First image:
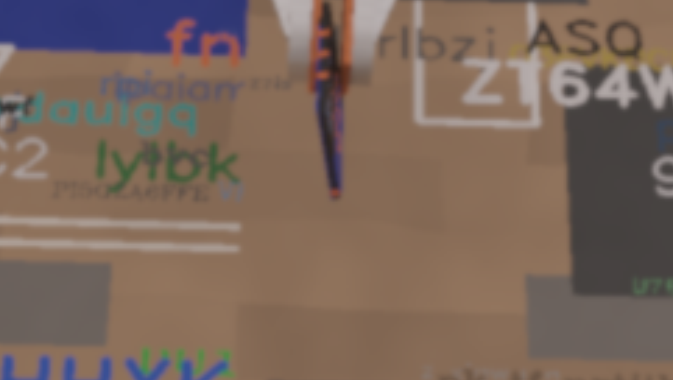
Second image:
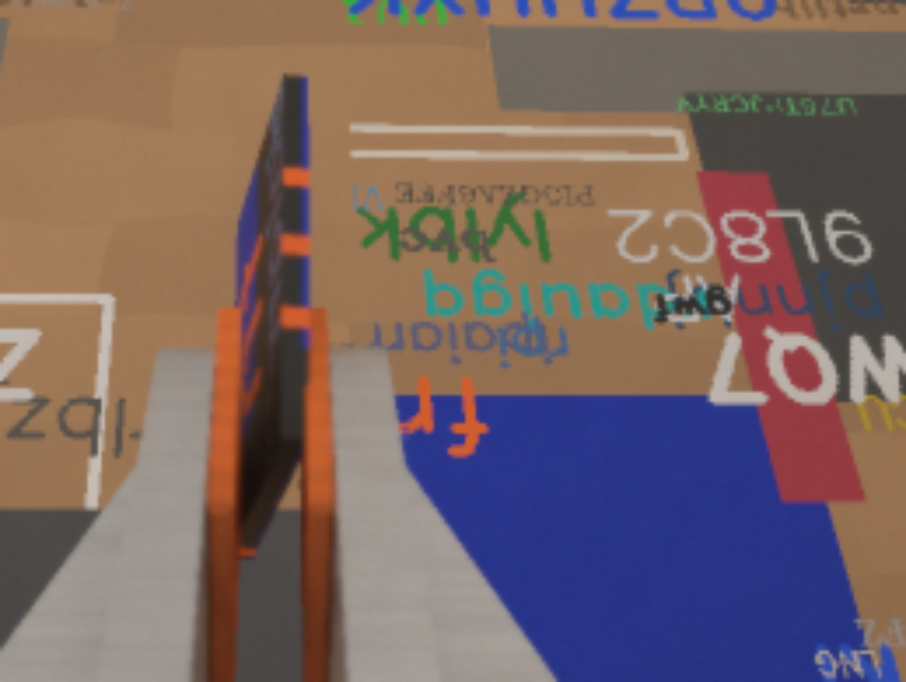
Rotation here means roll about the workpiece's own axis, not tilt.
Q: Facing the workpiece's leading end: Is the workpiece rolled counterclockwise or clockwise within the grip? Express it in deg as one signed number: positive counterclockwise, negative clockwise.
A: 9.8
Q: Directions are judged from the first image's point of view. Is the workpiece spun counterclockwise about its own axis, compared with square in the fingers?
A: yes
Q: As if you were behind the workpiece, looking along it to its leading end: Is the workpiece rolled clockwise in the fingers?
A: yes
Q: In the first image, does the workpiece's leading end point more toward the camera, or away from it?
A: toward
